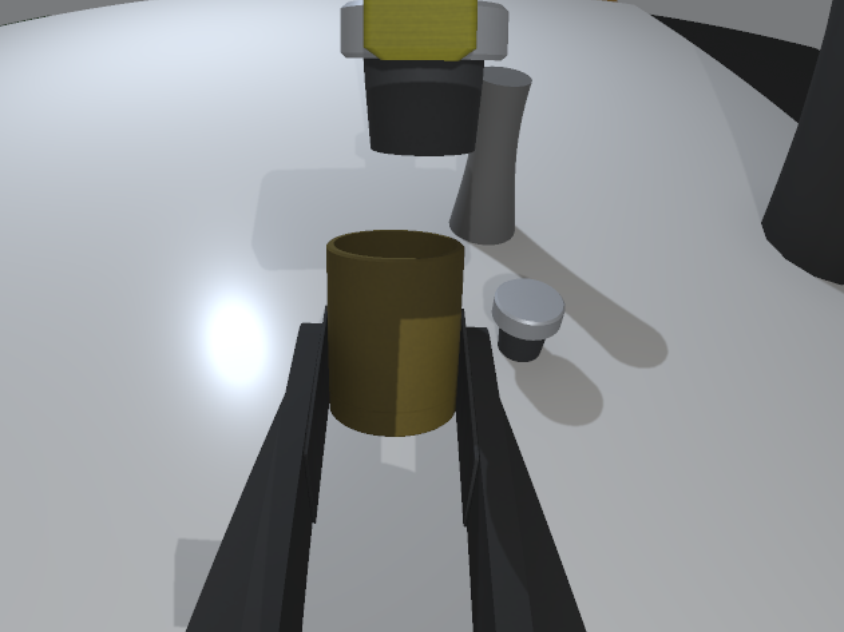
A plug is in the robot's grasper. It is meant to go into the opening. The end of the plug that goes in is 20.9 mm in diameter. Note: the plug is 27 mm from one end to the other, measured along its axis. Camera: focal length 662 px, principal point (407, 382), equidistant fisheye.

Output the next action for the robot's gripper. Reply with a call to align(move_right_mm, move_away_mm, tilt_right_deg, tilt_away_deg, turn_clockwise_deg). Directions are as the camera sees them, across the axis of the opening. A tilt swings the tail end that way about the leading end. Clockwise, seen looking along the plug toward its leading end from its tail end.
align(-4.4, -9.4, 1, 4, 0)

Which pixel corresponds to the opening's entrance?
(395, 243)

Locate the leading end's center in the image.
(422, 148)

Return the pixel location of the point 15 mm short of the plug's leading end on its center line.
(423, 67)

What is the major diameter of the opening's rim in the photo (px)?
124 px

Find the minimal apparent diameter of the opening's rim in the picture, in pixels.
27 px

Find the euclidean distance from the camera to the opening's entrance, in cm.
11.6 cm

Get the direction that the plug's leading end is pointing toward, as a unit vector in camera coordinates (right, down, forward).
[-0.01, 0.88, 0.48]

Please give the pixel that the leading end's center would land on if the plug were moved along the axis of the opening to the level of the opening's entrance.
(420, 232)

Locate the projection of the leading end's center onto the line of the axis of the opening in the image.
(397, 151)
